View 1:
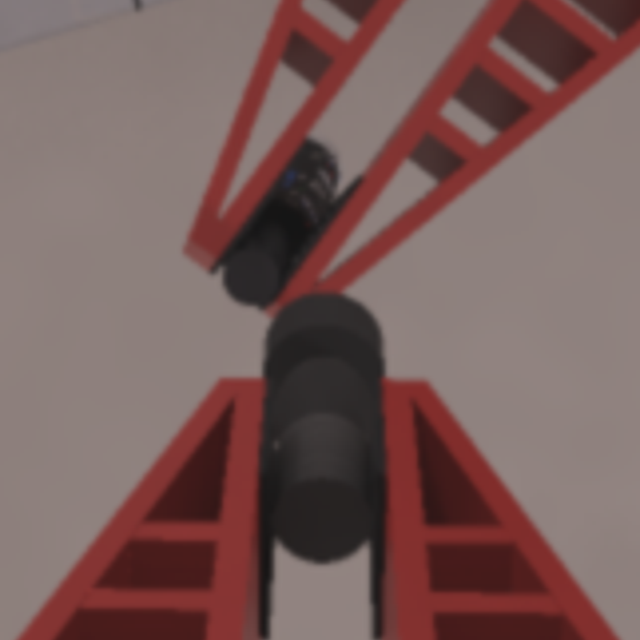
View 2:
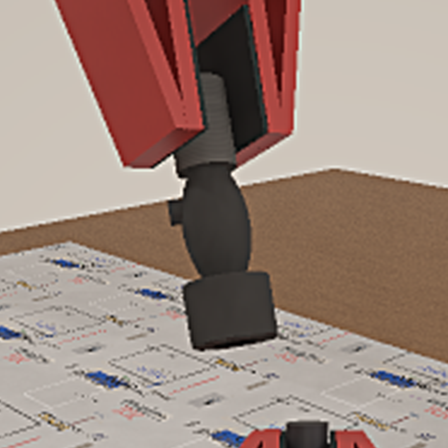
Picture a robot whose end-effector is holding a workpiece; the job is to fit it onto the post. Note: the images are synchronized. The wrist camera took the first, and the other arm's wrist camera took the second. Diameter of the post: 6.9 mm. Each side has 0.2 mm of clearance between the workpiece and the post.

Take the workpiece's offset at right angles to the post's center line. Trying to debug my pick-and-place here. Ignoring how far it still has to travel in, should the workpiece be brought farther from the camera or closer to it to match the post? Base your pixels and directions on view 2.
Farther

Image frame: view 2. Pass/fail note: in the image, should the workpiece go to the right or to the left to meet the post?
To the right

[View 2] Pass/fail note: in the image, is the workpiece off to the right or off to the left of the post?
Off to the left

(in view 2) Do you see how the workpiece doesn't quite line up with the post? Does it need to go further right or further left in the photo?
It needs to go further right.

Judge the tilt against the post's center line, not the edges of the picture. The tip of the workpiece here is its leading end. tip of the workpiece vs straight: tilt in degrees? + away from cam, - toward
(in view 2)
-7.8°

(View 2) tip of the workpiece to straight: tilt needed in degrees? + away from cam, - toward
+7.8°

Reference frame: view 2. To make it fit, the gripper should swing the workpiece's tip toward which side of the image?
Left

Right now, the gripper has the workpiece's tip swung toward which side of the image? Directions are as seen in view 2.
Right
